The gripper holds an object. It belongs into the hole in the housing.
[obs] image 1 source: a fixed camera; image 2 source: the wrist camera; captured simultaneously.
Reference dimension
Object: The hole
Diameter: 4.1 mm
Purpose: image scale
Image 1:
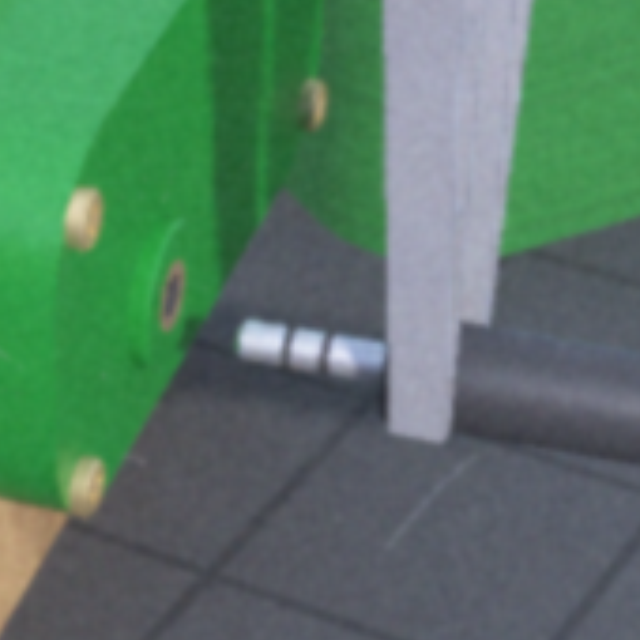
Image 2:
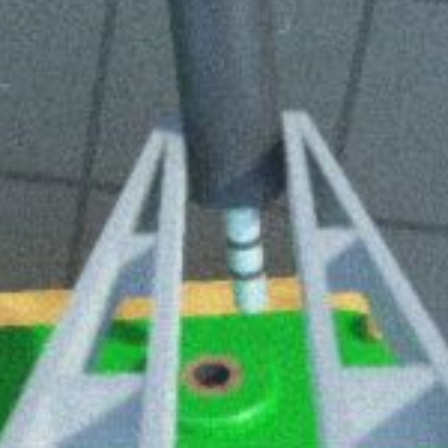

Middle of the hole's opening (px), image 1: (172, 295)
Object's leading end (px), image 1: (239, 338)
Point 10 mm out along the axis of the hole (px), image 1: (276, 315)
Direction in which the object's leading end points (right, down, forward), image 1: [-0.97, -0.17, 0.19]
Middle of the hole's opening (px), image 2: (211, 375)
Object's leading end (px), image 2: (251, 307)
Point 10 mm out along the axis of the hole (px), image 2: (207, 292)
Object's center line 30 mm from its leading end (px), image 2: (222, 37)
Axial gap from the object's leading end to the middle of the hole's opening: 7.8 mm
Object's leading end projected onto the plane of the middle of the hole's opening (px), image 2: (253, 372)
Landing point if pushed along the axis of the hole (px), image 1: (156, 322)

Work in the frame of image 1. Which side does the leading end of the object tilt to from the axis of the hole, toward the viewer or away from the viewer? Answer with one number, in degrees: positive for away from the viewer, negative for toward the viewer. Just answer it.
-3

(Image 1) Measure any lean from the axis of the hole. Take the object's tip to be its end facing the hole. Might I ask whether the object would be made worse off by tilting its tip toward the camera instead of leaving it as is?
Yes

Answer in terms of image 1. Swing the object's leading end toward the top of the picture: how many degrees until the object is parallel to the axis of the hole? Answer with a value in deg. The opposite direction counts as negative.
1

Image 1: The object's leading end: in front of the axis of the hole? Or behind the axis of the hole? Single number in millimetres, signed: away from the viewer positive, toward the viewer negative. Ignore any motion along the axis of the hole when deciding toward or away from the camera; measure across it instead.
-3.6

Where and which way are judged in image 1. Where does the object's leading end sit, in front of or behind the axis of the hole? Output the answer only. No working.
In front

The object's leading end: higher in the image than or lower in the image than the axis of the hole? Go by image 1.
Lower

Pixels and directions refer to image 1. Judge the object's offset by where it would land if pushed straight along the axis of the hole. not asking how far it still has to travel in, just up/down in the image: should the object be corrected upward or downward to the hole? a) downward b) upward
b
